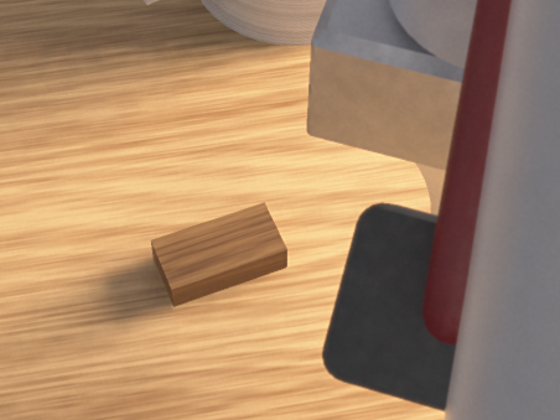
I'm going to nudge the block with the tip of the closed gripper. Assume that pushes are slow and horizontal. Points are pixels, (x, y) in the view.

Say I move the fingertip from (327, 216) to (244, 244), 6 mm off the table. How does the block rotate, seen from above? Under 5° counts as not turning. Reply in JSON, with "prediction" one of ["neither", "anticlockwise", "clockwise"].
{"prediction": "neither"}
